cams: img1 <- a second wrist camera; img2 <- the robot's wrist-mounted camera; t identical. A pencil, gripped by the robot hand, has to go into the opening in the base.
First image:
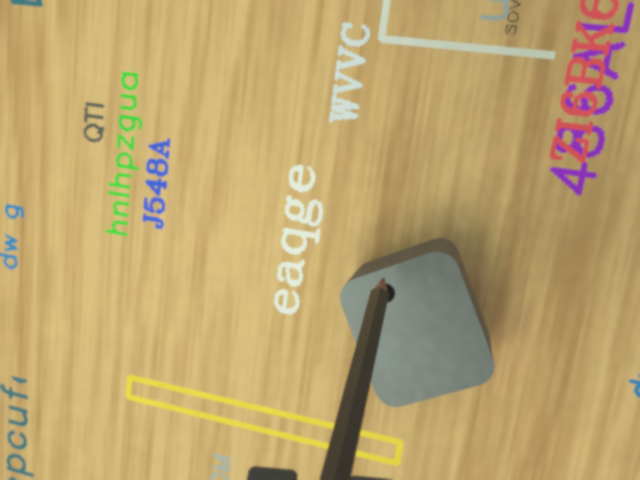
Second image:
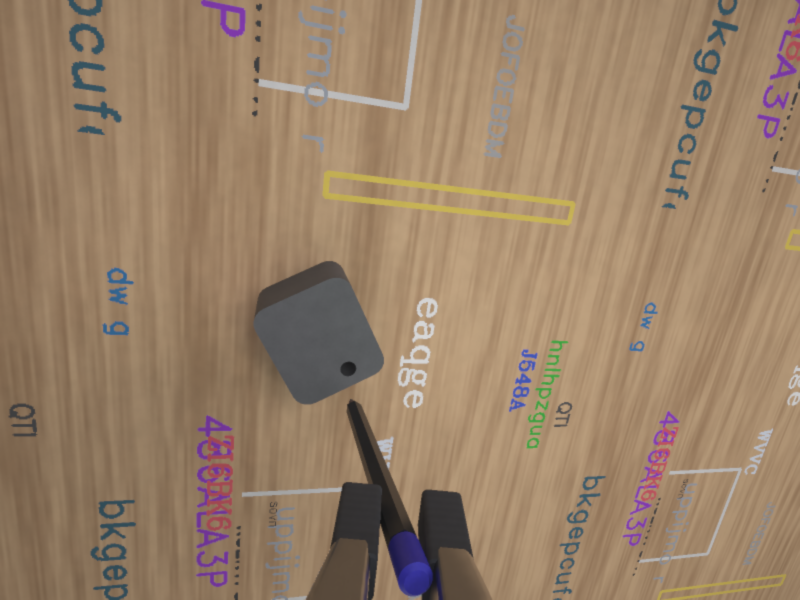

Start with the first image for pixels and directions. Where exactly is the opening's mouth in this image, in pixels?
(385, 293)

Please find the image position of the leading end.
(383, 278)

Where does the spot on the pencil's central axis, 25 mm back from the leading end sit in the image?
(375, 311)

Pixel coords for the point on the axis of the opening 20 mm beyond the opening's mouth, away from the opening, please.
(378, 306)

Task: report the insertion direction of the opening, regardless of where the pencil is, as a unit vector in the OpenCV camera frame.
[0.23, -0.15, 0.96]

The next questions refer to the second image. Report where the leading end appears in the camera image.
(350, 399)

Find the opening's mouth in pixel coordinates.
(348, 369)

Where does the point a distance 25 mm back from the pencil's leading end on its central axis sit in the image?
(356, 416)

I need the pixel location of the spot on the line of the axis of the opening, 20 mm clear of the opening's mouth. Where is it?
(354, 388)

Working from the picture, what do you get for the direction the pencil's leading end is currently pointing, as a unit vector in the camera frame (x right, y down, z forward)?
[-0.20, -0.07, 0.98]

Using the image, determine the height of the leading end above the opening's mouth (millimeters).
13.7

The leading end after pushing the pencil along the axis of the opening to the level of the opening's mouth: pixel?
(347, 385)

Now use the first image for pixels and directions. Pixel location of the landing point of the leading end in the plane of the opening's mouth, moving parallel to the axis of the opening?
(388, 270)

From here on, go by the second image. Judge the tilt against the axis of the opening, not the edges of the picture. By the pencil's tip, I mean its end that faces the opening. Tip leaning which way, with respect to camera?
Away from the camera.

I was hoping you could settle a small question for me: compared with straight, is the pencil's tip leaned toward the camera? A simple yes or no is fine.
No

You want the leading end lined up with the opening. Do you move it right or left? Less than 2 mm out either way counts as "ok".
Right

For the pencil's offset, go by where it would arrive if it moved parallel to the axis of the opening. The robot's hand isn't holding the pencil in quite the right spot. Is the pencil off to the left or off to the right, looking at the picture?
It's off to the left.

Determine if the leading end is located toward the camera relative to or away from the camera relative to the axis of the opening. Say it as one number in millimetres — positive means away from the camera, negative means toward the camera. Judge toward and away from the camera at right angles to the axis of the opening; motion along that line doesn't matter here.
8.7
